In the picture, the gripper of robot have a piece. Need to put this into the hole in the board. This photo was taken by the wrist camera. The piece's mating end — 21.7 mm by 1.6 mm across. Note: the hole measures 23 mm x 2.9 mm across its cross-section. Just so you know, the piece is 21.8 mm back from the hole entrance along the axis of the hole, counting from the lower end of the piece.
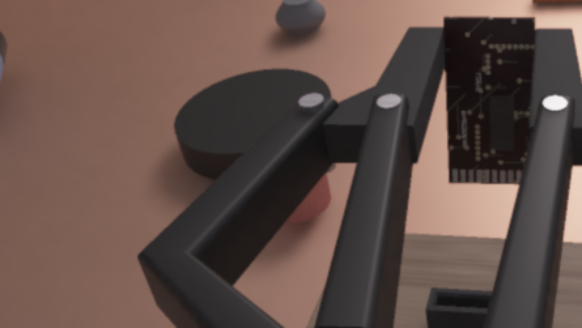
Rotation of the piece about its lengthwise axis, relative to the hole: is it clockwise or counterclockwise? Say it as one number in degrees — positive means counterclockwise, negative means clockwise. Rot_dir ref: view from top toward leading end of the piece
3
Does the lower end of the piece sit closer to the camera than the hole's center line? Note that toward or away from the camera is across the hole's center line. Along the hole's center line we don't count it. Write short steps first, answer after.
Leading end at (491, 183), hole at (482, 301)
Gap along the axis ≈ 21.8 mm
Pushed straight in, it lands at (495, 245)
Its miss has a component of 54.9 px farther from the camera
Scale that way ≈ 3.02 px/mm
Offset = 54.9 / 3.02 = 18.2 mm
So: No
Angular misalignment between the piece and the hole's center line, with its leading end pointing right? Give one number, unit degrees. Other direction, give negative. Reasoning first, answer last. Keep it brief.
Leading end at (491, 183)
30 mm back along its center line: (490, 70)
If it were straight, that would be at (486, 83)
The difference has a component of 4.8 px right
At about 4.24 px/mm, that's 4.8 / 4.24 = 1.1 mm
Its top leans asin(1.1 / 30) = 2° that way, so its leading end points left
So: -2
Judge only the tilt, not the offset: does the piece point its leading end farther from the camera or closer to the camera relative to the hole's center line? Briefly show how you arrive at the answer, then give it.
If it were straight, the piece would be seen about 49° from end-on
It's seen about 62° from end-on
Its top leans 62 - 49 = 13° farther from the camera, so its leading end points closer to the camera
So: Closer
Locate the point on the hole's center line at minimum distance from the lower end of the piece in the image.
(477, 236)
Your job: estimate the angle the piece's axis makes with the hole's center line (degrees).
13
